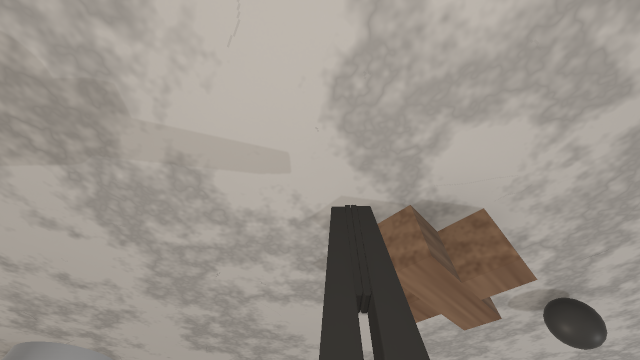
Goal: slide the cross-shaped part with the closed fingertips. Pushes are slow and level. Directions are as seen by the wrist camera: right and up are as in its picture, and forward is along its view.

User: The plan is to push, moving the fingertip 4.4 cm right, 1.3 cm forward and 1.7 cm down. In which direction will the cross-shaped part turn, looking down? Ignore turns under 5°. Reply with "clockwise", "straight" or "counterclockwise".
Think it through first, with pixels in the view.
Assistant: The push goes from [349, 214] to [448, 251].
In the view, it goes mostly right.
The center of mass is at [439, 271]. Projected to the push's height, it's at [446, 290].
The push's line passes above the center of mass.
Pushing right, above the center of mass, turns it clockwise.
Answer: clockwise
